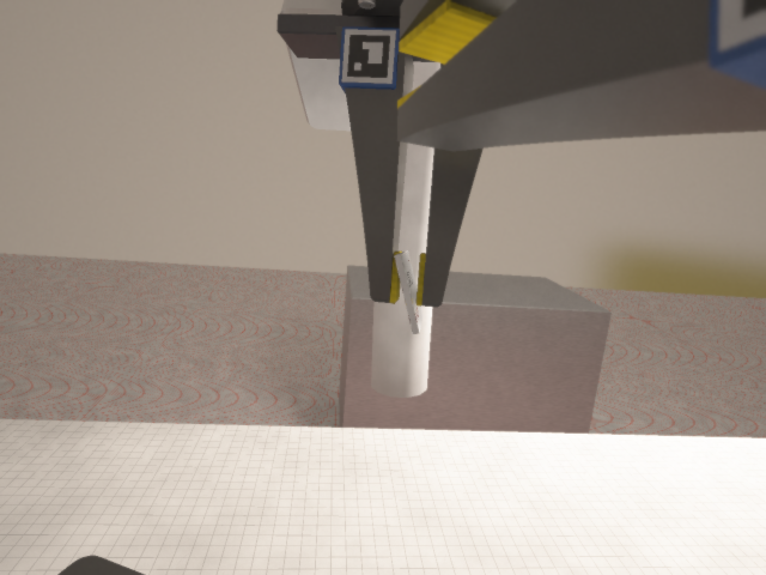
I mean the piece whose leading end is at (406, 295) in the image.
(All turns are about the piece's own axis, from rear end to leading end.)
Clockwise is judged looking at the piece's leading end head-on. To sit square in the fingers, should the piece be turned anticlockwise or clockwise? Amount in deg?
17° clockwise
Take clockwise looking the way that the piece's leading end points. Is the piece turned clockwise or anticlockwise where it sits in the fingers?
Clockwise
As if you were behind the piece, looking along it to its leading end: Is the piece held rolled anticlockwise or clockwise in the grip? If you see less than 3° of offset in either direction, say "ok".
Clockwise
